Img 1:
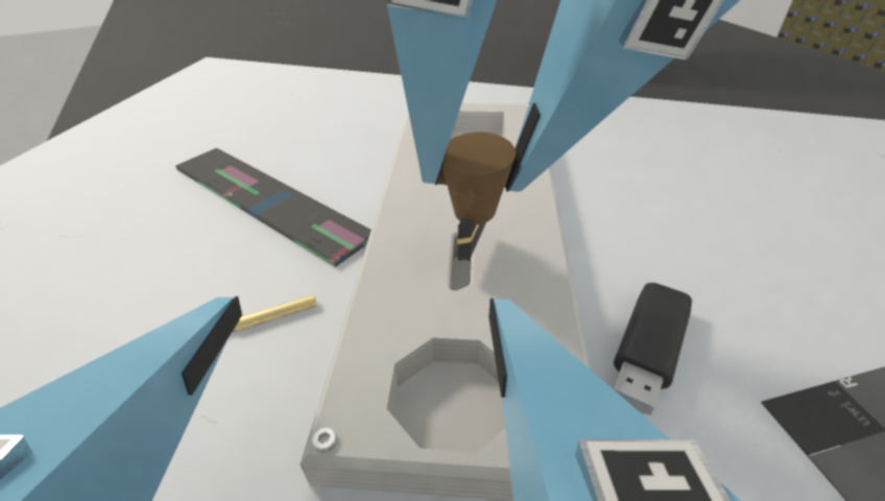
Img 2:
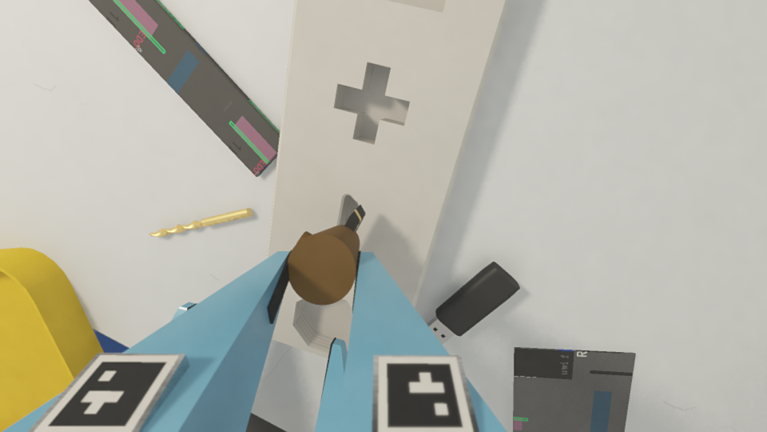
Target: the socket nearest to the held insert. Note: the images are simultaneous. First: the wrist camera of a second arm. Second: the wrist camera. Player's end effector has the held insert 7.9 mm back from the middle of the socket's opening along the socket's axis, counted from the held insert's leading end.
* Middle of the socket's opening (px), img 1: (461, 259)
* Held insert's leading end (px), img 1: (474, 238)
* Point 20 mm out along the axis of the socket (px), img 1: (462, 216)
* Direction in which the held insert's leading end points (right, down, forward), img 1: [0.01, 0.76, 0.66]
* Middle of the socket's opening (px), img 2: (345, 228)
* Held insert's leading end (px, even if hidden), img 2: (351, 232)
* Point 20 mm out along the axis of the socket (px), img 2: (330, 246)
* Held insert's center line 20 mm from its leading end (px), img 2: (335, 251)
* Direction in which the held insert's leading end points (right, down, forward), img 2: [0.20, -0.32, 0.93]
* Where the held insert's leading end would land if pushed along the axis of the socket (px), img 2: (356, 225)
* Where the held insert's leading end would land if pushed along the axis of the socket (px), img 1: (473, 254)
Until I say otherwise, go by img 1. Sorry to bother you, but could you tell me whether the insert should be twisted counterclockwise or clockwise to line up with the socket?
Counterclockwise
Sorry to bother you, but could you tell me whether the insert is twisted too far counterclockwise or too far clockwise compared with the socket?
Clockwise
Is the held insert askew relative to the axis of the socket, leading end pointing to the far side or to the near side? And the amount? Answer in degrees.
0°
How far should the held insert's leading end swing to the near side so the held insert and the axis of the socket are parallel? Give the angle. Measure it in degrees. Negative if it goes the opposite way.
0
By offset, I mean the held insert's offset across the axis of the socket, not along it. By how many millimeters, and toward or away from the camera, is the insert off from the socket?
2.7 mm away from the camera.
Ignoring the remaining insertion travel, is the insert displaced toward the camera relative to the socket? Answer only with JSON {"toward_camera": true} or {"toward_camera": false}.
{"toward_camera": false}
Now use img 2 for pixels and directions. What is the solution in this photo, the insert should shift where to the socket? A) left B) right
A
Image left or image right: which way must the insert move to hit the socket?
Image left
